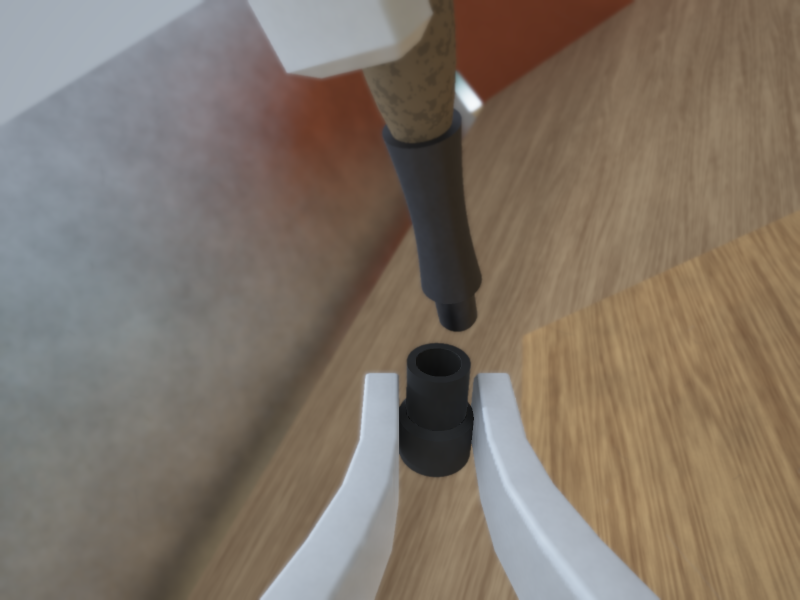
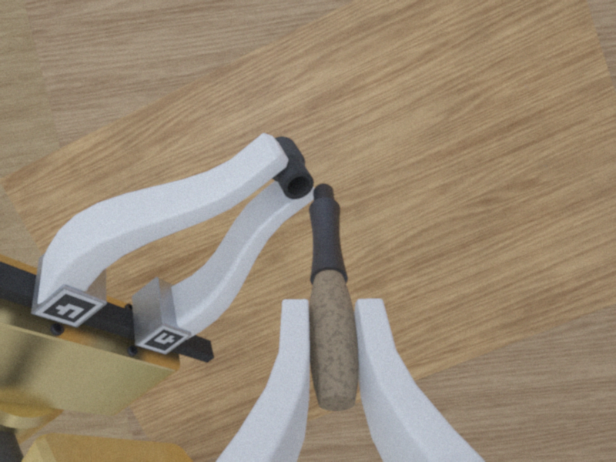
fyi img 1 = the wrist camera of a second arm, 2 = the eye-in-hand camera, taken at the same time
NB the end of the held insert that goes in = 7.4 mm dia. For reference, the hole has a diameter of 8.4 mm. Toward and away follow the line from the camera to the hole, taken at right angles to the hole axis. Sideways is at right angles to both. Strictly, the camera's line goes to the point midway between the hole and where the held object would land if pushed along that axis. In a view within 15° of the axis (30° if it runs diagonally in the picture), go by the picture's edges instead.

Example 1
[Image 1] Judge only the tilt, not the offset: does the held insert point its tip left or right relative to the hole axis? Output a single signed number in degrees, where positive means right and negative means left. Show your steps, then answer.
Tip at [458, 318]
30 mm back along its center line: [433, 190]
If it were straight, that would be at [469, 161]
The difference has a component of 33.3 px left
At about 6.55 px/mm, that's 33.3 / 6.55 = 5.1 mm
Its back end leans asin(5.1 / 30) = 10° that way, so its tip points right
Answer: 10
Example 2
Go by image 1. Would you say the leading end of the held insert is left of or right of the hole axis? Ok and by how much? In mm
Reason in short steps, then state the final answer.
Tip at [458, 318], hole at [438, 361]
Gap along the axis ≈ 5.4 mm
Pushed straight in, it lands at [456, 341]
Its miss has a component of 17.0 px right
Scale that way ≈ 5.29 px/mm
Offset = 17.0 / 5.29 = 3.2 mm
Answer: Right, 3.2 mm
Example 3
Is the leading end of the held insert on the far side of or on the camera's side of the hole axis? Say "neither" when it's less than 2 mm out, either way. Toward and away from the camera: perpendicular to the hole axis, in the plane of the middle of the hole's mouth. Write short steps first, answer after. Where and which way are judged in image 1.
Image 1: tip at [458, 318], hole at [438, 361]
Image 2: tip at [323, 190], hole at [298, 186]
Let g be the gap along the axis, d the offset away from image 1's camera, and s the offset to the right in image 1
s ≈ 3.2 mm
In image 1 it looks 8.3 mm out along the axis: 0.79 g + 0.61 d - 0.01 s = 8.3
In image 2 it looks 6.8 mm across the axis (right is positive): 1.0 d + 0.06 s = 6.8
Solving: g = 5.4 mm, d = 6.6 mm
Answer: Far side
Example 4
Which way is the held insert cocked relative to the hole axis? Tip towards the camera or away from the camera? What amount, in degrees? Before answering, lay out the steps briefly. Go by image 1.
If it were straight, the held insert would be seen about 57° from end-on
It's seen about 40° from end-on
Its back end leans 57 - 40 = 17° towards the camera, so its tip points away from the camera
Answer: Away, 17 degrees
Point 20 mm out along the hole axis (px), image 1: [443, 265]
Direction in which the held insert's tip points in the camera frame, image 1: [0.20, 0.65, 0.73]
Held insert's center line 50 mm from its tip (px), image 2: [330, 307]
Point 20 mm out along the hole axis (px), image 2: [319, 222]
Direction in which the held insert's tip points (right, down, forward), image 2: [-0.01, -0.69, 0.72]
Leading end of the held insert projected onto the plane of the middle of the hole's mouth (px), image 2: [317, 181]
